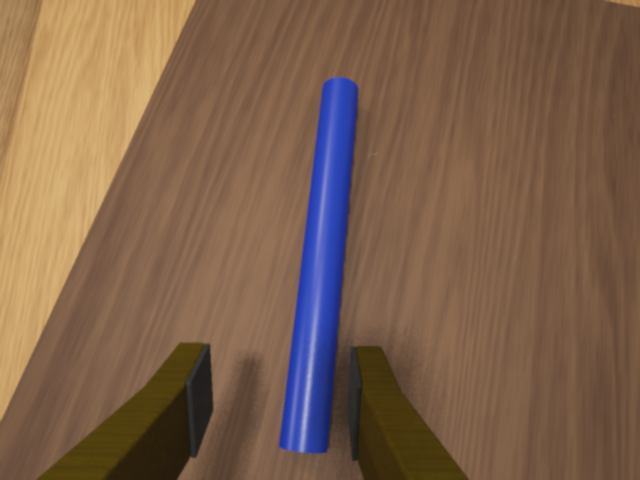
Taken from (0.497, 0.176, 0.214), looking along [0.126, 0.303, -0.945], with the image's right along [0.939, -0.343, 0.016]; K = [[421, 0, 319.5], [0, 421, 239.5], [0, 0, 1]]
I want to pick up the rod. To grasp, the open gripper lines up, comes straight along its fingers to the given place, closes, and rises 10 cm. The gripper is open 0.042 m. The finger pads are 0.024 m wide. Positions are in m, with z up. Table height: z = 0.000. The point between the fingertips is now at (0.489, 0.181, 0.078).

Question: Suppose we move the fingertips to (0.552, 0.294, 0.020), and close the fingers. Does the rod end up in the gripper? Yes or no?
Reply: Yes
